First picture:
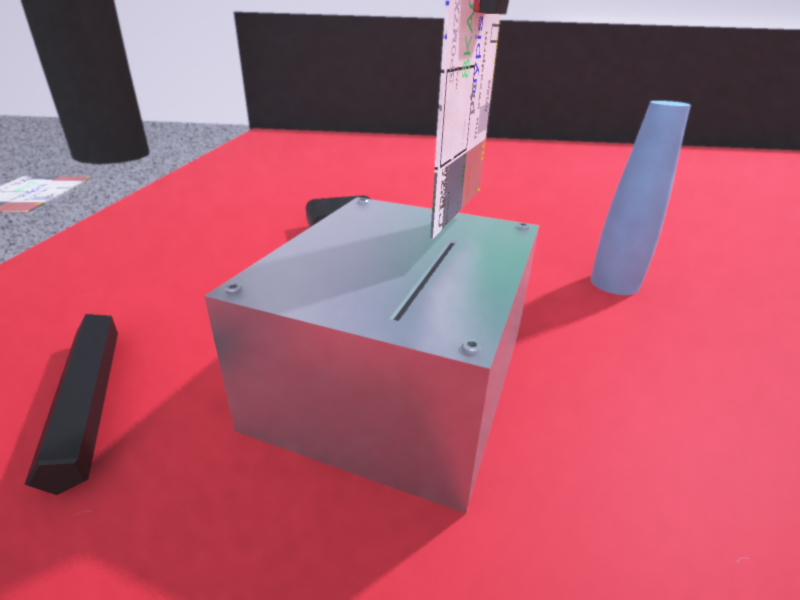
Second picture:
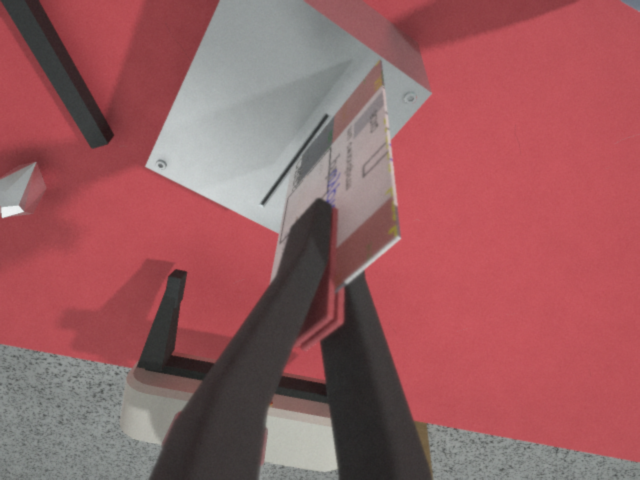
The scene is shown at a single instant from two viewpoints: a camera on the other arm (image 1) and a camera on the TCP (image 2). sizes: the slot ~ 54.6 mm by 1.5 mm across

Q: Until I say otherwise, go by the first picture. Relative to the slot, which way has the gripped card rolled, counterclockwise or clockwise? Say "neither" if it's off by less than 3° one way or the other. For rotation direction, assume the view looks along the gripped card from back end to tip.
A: neither
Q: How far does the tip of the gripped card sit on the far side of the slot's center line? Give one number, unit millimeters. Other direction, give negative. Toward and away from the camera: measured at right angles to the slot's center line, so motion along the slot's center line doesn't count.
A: 30.3
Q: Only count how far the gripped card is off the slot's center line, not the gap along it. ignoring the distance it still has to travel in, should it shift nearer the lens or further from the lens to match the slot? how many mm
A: nearer the lens, 30.3 mm
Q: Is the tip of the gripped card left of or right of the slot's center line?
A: Right
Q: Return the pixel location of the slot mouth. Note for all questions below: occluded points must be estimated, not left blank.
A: (428, 273)
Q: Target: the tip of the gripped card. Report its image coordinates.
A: (458, 211)
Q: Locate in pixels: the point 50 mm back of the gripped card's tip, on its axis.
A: (473, 47)
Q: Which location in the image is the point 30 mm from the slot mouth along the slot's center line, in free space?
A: (435, 174)
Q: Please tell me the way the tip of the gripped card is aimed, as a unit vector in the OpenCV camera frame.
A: [-0.03, 0.86, 0.51]
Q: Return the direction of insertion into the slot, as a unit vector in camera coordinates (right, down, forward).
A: [-0.03, 0.86, 0.51]
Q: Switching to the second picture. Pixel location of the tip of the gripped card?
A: (332, 119)
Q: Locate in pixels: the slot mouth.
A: (291, 164)
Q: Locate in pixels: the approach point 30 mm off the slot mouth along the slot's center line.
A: (283, 210)
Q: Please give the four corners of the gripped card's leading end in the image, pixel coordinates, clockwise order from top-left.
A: (376, 62), (379, 64), (294, 167), (293, 166)
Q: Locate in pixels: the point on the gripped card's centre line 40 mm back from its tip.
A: (326, 185)
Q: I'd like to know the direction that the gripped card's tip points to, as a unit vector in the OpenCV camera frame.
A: [0.06, -0.68, 0.73]
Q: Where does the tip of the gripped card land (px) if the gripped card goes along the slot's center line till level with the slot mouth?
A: (333, 107)
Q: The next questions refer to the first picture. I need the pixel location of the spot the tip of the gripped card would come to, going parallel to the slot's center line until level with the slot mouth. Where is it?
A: (455, 237)
